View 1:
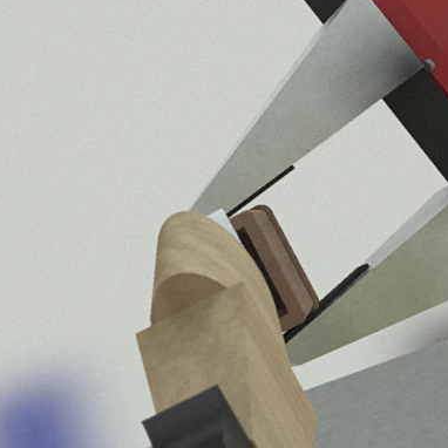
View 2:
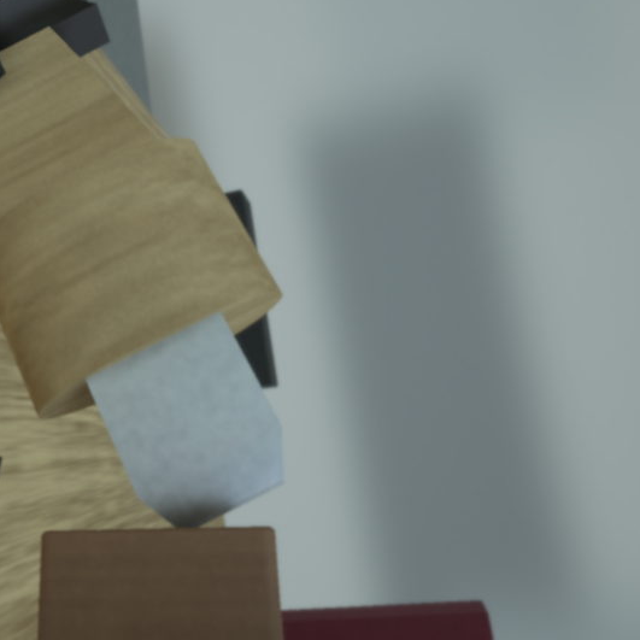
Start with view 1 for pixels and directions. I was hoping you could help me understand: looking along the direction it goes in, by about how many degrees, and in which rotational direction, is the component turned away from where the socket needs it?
2° clockwise
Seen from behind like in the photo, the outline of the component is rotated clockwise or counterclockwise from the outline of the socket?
clockwise
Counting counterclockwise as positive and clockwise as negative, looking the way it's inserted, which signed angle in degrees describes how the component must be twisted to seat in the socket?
2°
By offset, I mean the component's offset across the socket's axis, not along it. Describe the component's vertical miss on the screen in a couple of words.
Too far up
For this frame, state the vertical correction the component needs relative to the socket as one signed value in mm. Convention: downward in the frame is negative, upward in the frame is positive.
-8.1 mm
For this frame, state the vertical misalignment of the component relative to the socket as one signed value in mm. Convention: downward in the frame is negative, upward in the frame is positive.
+8.1 mm
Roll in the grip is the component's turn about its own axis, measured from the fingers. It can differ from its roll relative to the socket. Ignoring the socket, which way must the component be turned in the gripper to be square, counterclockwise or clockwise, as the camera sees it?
It must be turned clockwise in the gripper.
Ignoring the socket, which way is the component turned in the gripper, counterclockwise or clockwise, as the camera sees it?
It's turned counterclockwise in the gripper.
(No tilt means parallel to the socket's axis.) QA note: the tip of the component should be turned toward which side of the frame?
Right
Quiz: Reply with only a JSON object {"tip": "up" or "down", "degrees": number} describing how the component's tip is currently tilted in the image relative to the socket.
{"tip": "up", "degrees": 20}
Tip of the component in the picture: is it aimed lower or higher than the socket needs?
higher
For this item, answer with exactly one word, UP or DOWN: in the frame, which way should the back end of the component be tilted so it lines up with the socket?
UP
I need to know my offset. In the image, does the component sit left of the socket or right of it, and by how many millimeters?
Left of it, 4.8 mm
